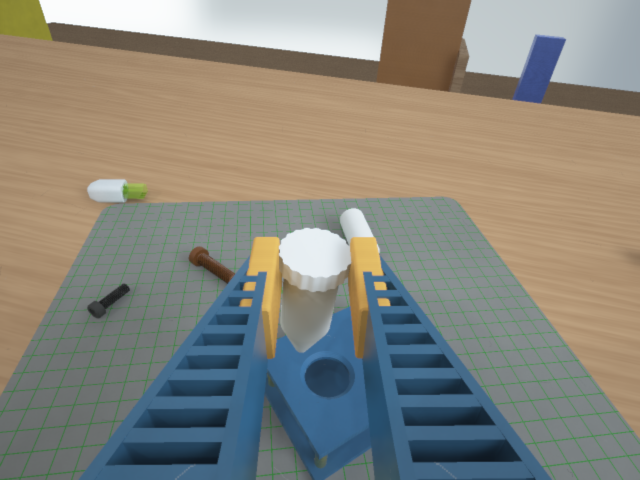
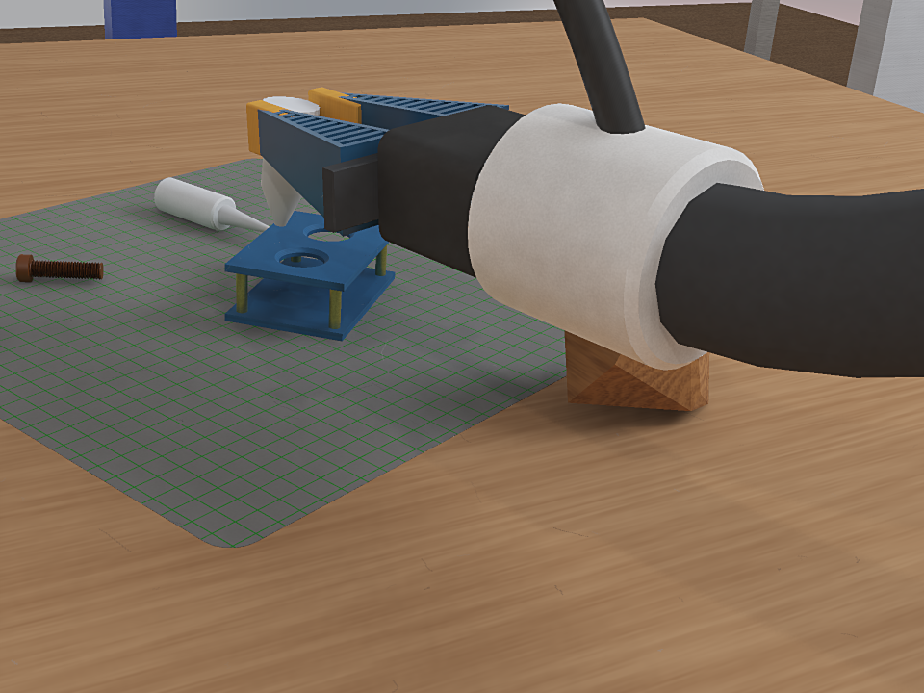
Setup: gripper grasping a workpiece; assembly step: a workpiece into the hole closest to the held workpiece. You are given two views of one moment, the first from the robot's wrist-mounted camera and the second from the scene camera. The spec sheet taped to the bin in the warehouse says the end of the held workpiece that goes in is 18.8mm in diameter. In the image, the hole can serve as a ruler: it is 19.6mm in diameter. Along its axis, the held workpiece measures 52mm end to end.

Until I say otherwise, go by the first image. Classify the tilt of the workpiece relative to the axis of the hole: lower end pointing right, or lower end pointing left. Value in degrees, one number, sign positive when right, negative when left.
-4
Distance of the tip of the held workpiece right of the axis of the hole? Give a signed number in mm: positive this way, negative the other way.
-11.7
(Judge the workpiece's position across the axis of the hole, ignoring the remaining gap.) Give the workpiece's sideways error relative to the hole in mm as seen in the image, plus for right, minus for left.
-11.7 mm
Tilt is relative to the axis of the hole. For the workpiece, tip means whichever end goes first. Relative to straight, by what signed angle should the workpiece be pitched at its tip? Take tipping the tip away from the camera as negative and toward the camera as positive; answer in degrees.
+2°
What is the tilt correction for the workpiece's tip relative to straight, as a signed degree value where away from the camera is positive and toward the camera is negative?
-2°
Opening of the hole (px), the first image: (327, 373)
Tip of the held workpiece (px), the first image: (301, 347)
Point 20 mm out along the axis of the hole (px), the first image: (331, 344)
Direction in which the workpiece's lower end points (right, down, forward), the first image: [-0.12, 0.76, 0.63]
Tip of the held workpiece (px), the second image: (280, 224)
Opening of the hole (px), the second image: (302, 257)
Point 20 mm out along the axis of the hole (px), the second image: (302, 213)
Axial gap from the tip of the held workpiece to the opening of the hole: 17.2 mm
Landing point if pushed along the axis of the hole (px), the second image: (279, 262)
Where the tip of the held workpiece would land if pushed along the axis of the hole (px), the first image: (300, 372)
